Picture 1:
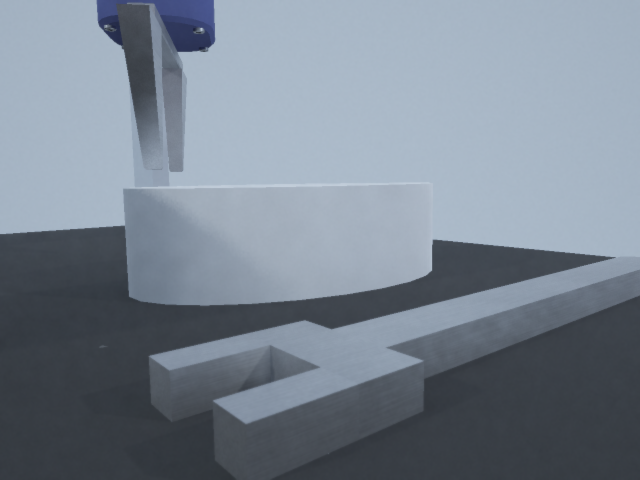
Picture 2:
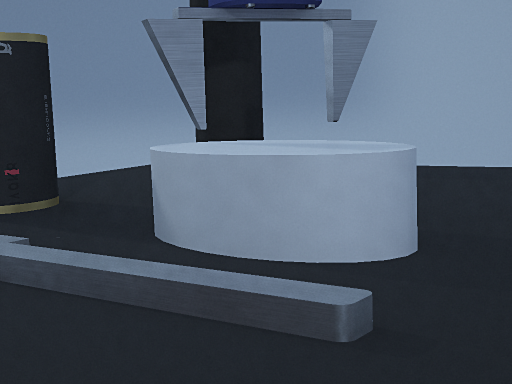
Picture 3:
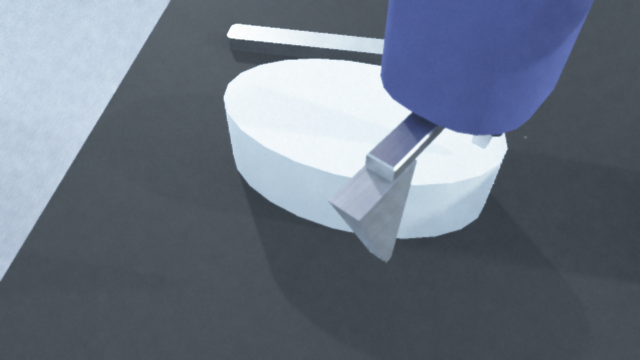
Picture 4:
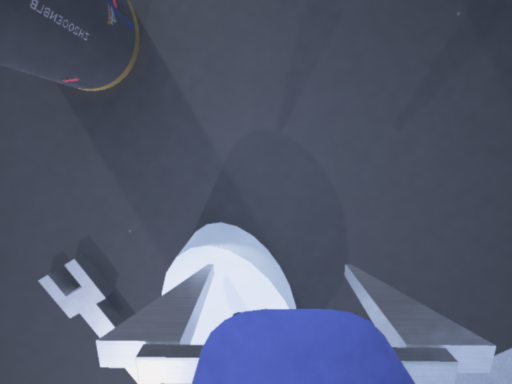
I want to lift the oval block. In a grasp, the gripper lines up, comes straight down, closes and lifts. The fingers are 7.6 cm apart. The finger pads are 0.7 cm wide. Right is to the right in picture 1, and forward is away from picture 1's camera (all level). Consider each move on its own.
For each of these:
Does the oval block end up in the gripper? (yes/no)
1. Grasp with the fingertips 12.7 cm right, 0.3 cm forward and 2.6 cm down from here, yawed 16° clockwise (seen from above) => no
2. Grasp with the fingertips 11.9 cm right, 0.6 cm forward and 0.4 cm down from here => no
